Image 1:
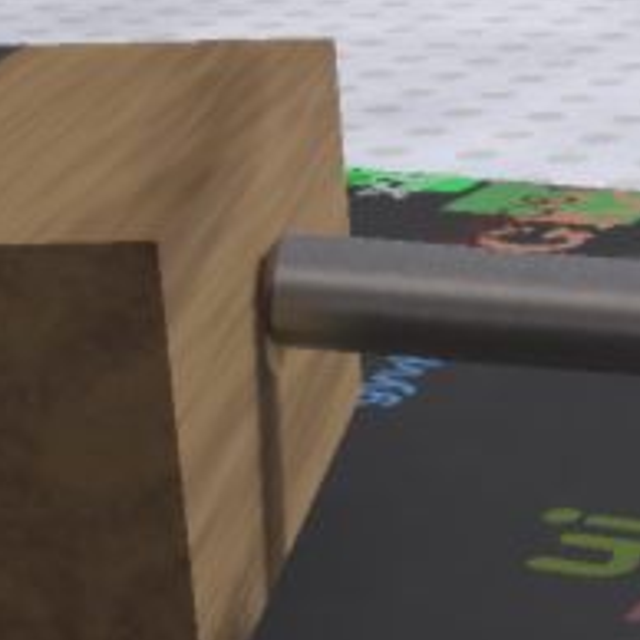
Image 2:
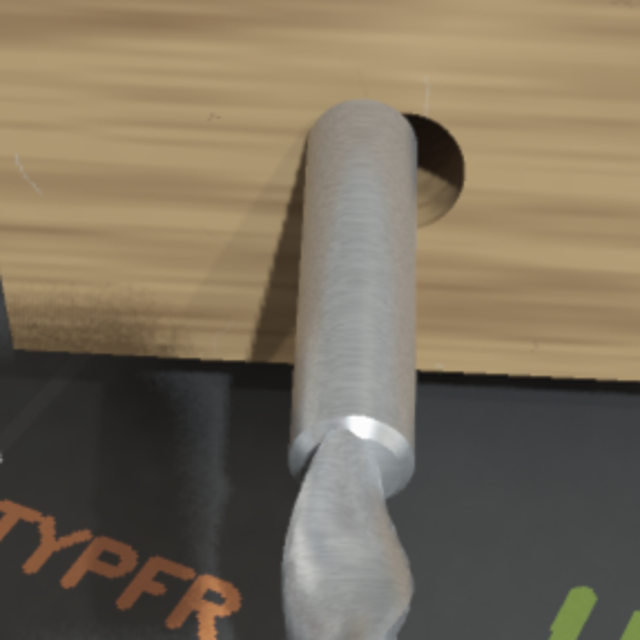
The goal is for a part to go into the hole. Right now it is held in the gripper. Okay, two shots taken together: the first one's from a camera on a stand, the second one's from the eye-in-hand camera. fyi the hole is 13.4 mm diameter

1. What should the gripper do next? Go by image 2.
Swing the part's rear end 6° to the near side, pivoting on its leading end. Move the part 4 mm right and 4 mm to the far side. Then slide it straight in.
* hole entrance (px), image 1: (275, 310)
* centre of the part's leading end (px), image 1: (270, 288)
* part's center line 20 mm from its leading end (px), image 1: (470, 304)
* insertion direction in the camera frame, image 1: [-1.00, 0.02, -0.01]
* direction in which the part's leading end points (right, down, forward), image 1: [-1.00, -0.08, -0.05]
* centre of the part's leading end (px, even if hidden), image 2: (362, 142)
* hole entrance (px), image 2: (403, 173)
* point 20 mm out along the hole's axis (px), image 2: (401, 286)
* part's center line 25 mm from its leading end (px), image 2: (356, 311)
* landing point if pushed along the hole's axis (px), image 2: (362, 139)
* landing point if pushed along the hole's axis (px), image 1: (264, 288)
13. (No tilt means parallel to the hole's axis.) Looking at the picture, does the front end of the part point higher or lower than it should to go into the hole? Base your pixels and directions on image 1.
higher
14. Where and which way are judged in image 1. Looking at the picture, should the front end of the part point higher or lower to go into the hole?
lower
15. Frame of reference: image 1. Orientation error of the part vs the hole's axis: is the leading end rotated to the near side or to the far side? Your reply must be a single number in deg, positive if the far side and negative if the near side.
-2
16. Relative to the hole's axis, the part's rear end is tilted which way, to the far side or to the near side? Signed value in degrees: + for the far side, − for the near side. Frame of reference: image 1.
2
